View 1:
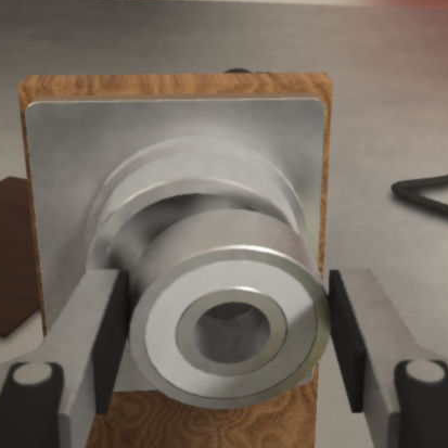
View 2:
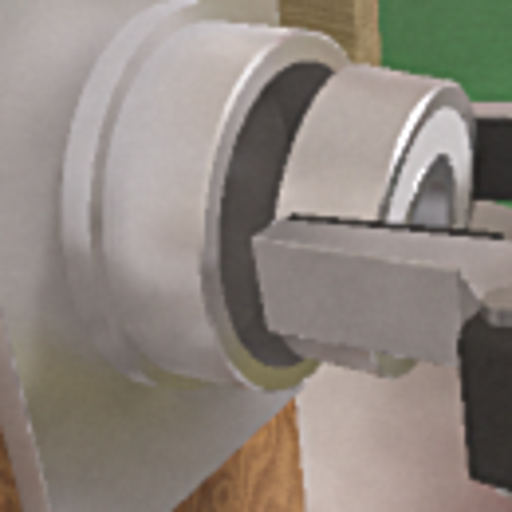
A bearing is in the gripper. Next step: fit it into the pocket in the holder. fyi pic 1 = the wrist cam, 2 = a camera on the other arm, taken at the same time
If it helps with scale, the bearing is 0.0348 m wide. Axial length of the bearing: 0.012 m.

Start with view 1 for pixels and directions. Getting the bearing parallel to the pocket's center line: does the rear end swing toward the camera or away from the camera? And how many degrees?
5° toward
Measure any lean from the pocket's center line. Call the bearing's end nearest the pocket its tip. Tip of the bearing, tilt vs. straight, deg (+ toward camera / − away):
5°
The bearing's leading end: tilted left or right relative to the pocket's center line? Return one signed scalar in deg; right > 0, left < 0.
-3
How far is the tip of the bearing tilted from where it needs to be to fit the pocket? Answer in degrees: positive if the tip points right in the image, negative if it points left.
-3°
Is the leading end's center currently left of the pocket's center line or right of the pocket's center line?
right
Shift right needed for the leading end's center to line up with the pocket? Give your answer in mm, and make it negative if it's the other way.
-5.1
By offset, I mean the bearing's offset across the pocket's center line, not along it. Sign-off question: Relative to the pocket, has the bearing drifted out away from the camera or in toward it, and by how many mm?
Out away from the camera, 1.3 mm
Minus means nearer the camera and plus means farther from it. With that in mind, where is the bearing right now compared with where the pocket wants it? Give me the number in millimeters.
+1.3 mm
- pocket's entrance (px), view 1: (197, 279)
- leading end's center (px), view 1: (225, 290)
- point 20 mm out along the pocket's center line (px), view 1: (197, 347)
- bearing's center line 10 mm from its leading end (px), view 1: (230, 327)
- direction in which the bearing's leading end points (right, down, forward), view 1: [-0.10, -0.40, 0.91]
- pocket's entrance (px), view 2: (301, 219)
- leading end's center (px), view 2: (338, 215)
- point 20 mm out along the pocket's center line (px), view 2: (458, 244)
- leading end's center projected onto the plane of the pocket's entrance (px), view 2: (323, 213)
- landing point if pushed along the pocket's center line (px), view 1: (225, 284)
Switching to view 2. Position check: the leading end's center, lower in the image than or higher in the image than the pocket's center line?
higher
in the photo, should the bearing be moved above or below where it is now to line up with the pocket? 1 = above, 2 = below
2
